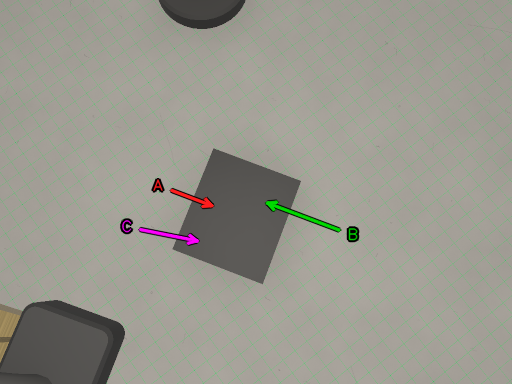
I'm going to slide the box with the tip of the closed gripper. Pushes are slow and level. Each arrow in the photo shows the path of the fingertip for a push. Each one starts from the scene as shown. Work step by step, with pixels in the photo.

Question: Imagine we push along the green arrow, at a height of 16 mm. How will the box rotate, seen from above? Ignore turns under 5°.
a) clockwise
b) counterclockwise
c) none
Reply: Center of mass: (238, 216)
Path: (338, 229) to (267, 203)
Looking along the push, its line passes 20 mm right of the center of mass.
Pushing on the right turns it counterclockwise.
Answer: b

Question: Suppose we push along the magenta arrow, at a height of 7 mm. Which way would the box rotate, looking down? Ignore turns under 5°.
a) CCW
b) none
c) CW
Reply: Center of mass: (238, 216)
Path: (140, 229) to (196, 240)
Looking along the push, its line passes 27 mm right of the center of mass.
Pushing on the right turns it counterclockwise.
Answer: a
